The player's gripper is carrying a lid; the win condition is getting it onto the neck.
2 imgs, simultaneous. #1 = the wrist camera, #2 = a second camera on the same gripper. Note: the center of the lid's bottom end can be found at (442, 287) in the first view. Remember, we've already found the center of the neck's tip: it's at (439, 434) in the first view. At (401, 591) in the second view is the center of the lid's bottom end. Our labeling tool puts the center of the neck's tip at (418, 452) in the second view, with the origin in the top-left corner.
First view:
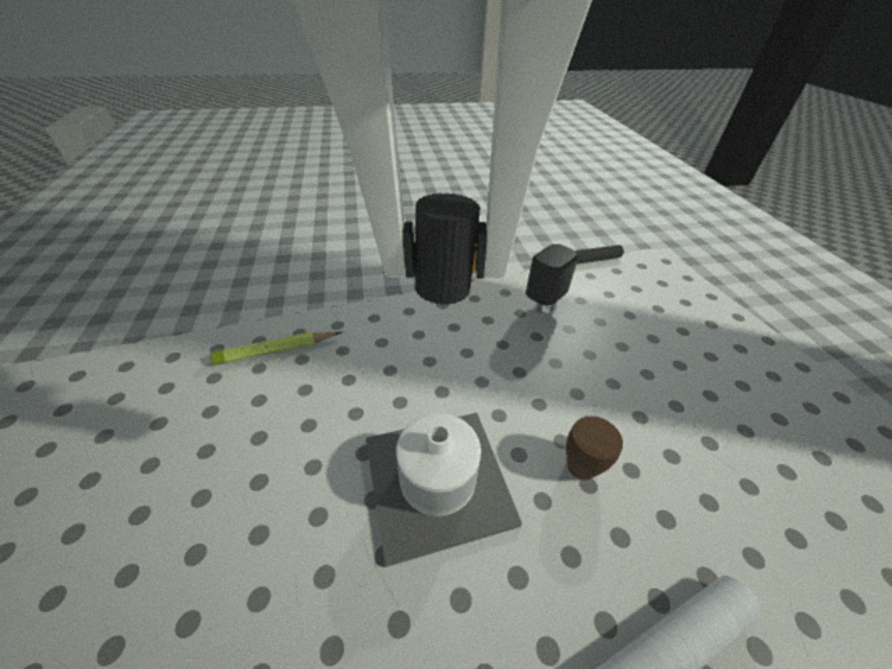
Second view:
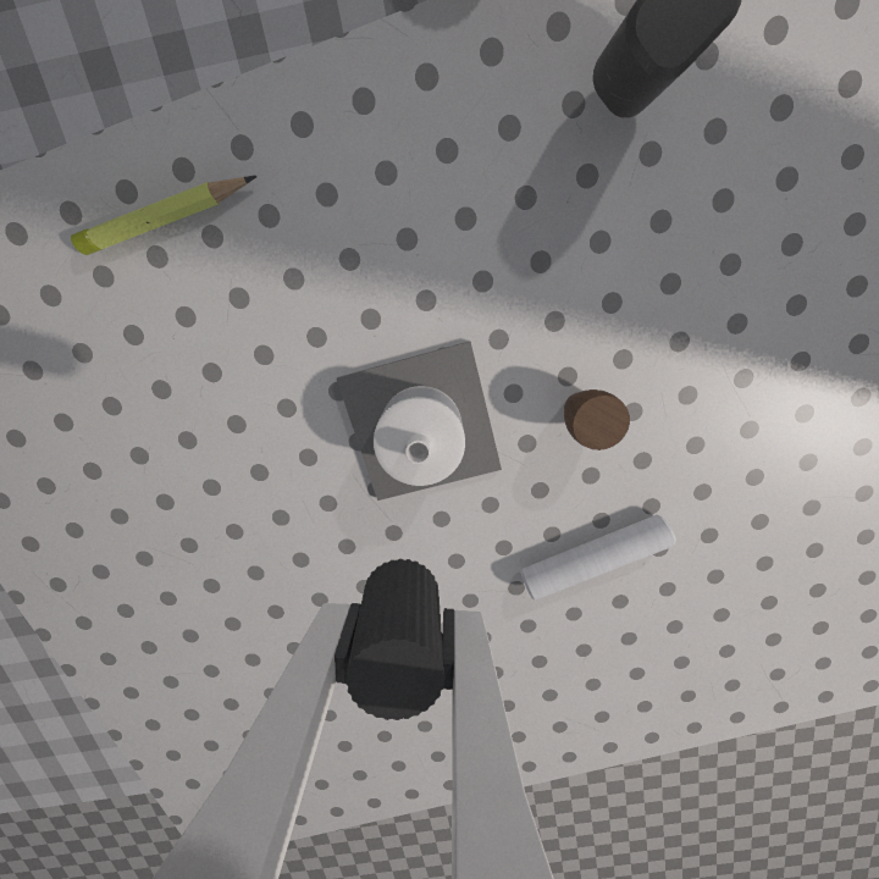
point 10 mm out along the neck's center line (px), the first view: (439, 422)
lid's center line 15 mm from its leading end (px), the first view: (445, 243)
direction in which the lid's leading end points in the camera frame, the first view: [-0.06, 0.75, 0.66]
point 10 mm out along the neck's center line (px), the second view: (417, 460)
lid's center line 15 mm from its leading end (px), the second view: (398, 636)
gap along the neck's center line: 87.9 mm
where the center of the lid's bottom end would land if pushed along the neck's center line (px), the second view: (417, 461)
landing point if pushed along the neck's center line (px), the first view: (438, 441)

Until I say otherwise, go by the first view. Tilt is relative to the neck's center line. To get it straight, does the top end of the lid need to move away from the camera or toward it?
Toward

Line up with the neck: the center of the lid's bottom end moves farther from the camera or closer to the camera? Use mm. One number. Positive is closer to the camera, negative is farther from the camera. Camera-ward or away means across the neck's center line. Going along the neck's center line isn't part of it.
-3.8

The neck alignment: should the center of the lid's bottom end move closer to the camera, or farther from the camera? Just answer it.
farther

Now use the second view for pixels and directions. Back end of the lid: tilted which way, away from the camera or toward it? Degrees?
Toward the camera, 2.4°
